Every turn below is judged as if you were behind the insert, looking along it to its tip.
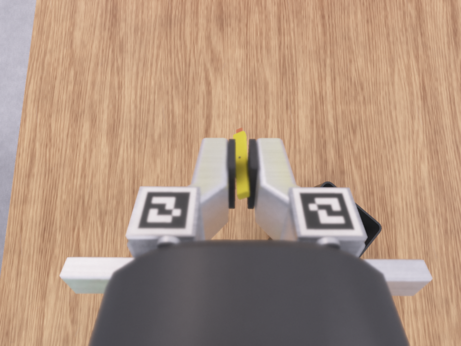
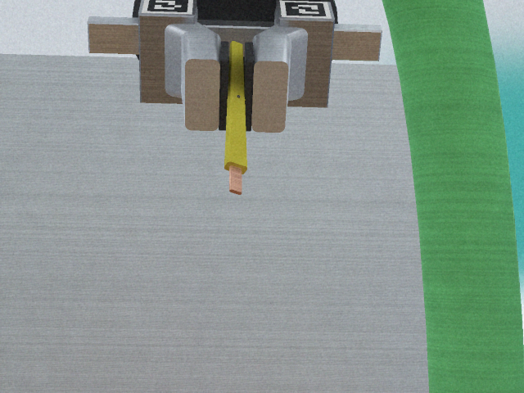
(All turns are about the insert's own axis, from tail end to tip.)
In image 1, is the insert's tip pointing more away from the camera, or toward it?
Away
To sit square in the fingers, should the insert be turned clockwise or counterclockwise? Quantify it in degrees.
Clockwise, 23°
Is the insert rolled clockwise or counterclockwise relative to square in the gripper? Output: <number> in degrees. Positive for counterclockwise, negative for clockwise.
23
